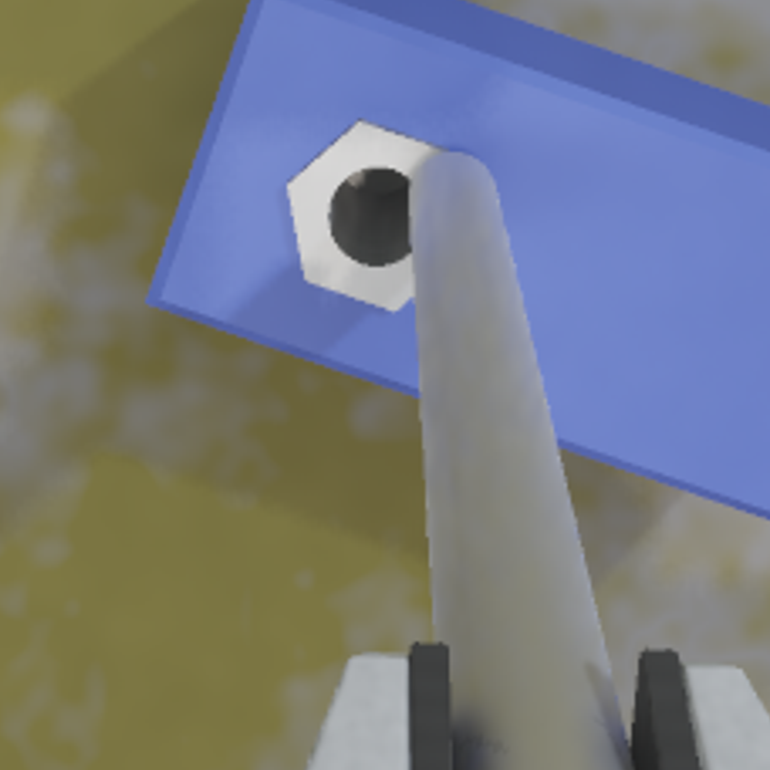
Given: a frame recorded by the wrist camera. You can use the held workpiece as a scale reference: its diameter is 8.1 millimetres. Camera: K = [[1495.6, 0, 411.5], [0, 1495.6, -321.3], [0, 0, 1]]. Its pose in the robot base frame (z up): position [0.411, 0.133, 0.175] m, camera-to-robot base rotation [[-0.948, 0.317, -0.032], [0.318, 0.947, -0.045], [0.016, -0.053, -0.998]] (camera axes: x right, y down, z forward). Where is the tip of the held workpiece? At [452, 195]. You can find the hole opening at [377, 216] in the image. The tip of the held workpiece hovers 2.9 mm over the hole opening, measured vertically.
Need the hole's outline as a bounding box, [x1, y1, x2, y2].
[328, 166, 426, 266]
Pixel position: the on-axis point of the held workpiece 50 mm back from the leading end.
[494, 481]
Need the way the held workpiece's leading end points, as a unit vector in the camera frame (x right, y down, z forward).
[-0.02, 0.01, 1.00]
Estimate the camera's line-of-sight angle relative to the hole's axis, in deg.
17 degrees
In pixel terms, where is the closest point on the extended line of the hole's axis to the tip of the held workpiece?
[377, 226]
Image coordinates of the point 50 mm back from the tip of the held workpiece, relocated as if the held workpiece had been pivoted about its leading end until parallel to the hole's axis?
[489, 447]
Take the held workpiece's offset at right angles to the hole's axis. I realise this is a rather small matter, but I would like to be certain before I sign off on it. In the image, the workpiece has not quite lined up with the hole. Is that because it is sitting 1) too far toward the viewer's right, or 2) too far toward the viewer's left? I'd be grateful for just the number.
1
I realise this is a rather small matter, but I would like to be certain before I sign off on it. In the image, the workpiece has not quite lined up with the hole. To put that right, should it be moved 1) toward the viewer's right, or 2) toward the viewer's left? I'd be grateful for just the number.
2
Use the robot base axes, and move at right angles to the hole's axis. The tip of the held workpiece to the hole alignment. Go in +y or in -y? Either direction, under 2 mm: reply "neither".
neither
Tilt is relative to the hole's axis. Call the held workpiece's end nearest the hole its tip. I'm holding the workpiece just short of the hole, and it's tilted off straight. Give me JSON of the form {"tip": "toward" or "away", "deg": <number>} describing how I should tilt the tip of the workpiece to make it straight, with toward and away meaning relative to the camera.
{"tip": "away", "deg": 2}
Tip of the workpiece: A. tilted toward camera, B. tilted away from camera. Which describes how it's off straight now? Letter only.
A
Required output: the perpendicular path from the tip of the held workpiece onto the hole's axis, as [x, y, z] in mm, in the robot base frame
[7.4, 0.4, 0.0]
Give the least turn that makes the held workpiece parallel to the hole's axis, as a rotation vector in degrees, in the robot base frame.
[2, 0, 0]
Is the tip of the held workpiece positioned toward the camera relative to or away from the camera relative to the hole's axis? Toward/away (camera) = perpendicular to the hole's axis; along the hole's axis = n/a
Toward
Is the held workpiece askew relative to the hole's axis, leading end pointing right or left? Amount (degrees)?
0 degrees
